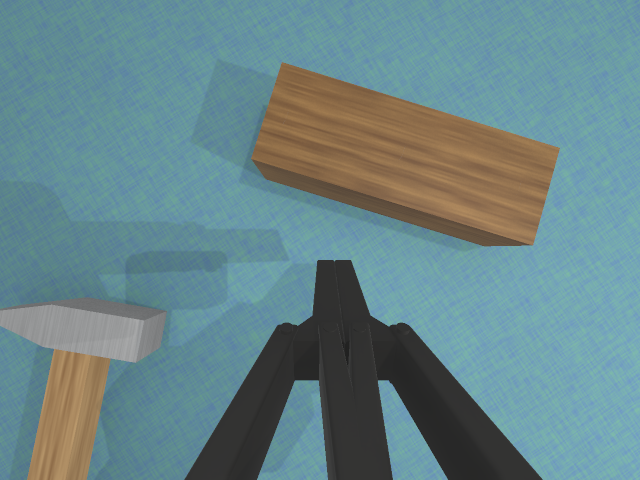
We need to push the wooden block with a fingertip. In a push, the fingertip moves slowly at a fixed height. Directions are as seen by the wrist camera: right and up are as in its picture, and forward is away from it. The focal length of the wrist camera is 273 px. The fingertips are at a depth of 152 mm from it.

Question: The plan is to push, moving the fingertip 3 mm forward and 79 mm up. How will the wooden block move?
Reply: It slides, and turns clockwise by about 25° (seen from above).
